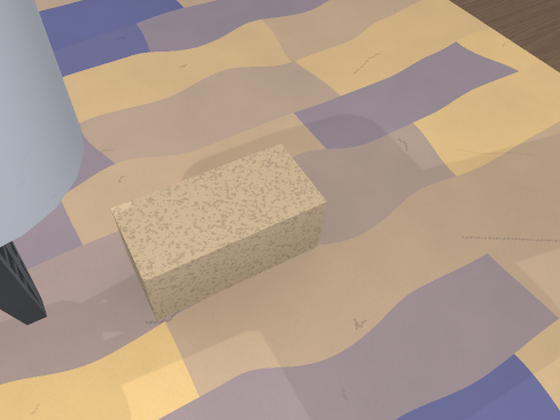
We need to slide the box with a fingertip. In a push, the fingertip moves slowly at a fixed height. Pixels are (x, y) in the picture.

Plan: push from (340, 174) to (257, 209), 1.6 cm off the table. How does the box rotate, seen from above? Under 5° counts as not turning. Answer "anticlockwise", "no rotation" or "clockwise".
no rotation
